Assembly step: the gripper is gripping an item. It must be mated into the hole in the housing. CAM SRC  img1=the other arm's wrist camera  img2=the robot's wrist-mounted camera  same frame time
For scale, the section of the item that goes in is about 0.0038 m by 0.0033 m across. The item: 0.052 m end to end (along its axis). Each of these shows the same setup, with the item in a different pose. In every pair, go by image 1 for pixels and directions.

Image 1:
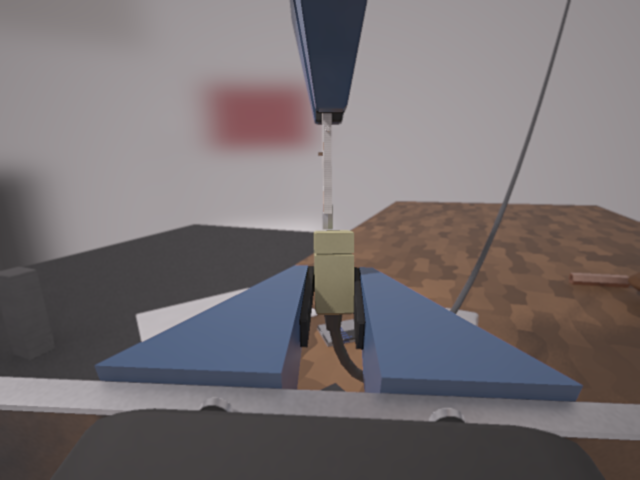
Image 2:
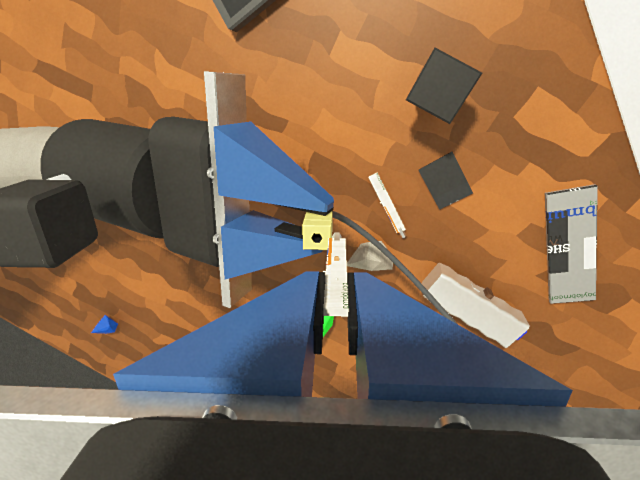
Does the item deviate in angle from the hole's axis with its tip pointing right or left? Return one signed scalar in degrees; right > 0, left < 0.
0
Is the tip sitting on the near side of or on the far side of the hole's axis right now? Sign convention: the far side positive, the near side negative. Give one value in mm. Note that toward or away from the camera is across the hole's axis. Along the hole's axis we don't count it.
8.2

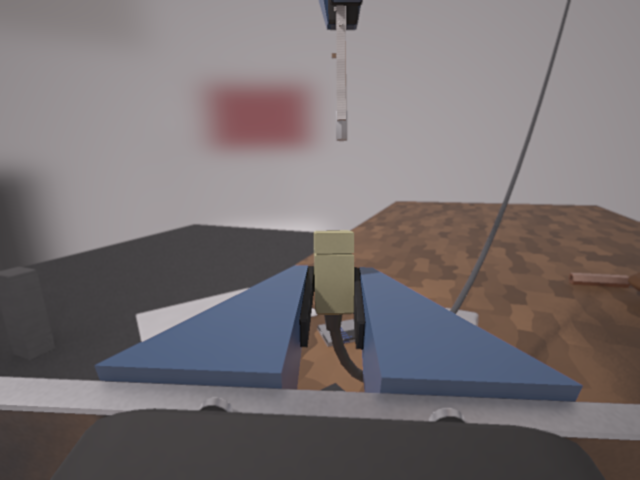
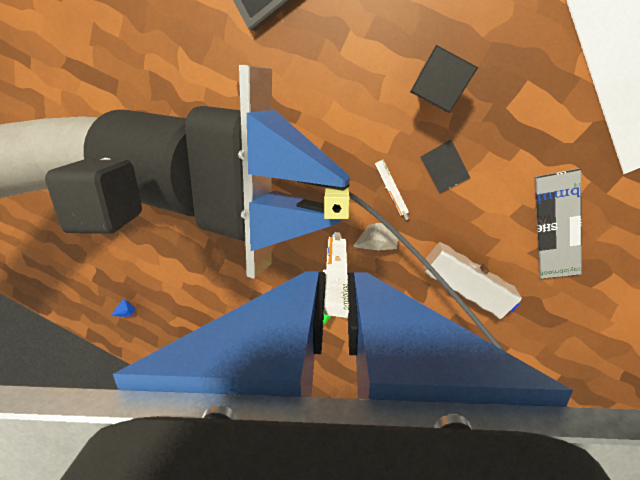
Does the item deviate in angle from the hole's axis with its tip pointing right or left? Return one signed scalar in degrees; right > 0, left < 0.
0
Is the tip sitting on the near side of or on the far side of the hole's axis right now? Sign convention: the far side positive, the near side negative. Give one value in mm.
0.5
